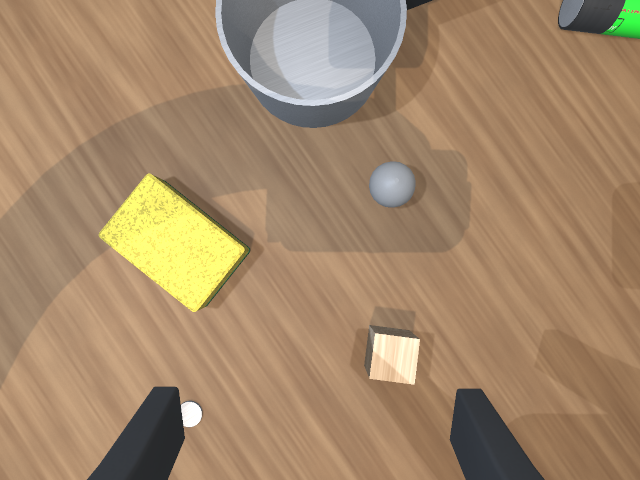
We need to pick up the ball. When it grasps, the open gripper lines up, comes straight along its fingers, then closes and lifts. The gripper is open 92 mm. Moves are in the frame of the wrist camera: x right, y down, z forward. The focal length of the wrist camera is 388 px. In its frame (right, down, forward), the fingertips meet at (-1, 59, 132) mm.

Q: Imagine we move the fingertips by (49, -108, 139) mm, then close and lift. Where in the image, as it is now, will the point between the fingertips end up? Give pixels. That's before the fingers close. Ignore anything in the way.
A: (389, 170)

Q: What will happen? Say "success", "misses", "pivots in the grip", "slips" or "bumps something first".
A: success

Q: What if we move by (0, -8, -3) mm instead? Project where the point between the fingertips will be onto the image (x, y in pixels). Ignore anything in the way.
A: (317, 395)

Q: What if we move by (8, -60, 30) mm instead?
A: (338, 239)

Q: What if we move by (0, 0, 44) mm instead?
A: (318, 371)

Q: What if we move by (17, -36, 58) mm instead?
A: (352, 286)
